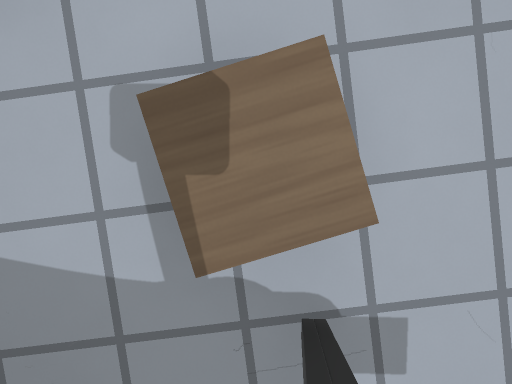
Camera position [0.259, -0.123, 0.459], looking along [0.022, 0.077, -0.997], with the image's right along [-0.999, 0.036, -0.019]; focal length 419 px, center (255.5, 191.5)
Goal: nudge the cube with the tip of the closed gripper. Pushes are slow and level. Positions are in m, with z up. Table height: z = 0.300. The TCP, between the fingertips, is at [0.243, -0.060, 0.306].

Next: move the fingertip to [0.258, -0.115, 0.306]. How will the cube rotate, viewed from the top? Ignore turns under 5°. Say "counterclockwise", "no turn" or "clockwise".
no turn

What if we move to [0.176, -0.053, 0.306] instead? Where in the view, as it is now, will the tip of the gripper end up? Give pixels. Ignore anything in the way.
[494, 341]

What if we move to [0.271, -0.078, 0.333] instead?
[230, 308]

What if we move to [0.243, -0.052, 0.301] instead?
[312, 342]
